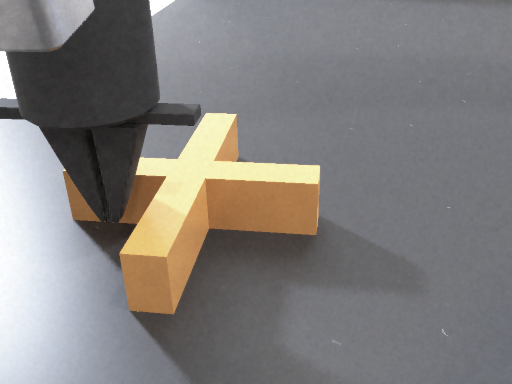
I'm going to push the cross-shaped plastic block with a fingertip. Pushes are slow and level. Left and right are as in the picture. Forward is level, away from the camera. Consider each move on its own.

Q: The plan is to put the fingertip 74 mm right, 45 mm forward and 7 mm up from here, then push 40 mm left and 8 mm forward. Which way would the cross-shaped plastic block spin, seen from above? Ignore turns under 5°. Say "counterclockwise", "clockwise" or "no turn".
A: counterclockwise

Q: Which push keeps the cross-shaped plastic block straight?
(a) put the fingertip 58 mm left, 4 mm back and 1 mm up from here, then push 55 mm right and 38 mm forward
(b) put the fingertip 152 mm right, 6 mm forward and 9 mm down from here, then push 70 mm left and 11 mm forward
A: (b)

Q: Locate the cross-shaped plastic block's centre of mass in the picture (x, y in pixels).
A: (193, 193)

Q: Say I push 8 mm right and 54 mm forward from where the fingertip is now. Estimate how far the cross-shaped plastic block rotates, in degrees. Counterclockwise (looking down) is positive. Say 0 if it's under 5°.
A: -29

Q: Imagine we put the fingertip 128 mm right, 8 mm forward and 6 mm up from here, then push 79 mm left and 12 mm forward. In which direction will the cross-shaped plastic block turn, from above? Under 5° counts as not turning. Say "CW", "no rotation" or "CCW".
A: no rotation

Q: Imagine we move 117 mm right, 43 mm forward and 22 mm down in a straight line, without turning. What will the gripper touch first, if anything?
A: The cross-shaped plastic block

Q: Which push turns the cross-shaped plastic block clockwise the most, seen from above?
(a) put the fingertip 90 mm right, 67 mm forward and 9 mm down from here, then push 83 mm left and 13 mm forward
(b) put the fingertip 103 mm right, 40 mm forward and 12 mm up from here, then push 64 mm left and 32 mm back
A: (b)

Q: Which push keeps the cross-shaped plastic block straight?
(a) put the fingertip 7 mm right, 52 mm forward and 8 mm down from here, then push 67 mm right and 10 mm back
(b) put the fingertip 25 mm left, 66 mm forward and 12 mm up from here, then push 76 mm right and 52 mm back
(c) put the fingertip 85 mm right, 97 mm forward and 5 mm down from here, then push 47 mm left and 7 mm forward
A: (b)
